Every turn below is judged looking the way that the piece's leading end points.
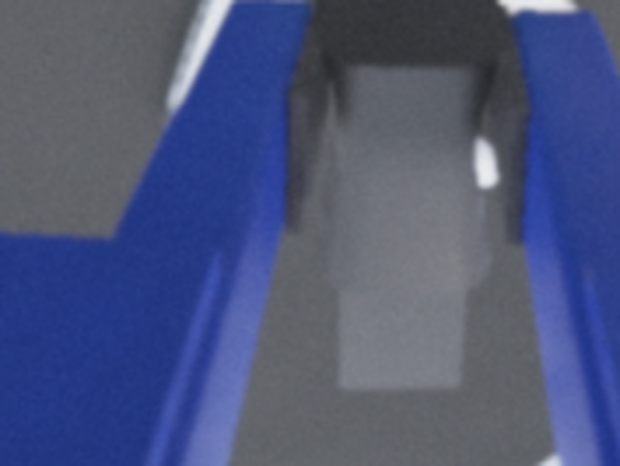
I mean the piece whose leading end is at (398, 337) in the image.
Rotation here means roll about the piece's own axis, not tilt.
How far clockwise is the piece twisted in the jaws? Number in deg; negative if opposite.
-3.1

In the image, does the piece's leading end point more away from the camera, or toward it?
away

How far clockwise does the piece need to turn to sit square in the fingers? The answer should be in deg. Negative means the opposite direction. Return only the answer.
3.1
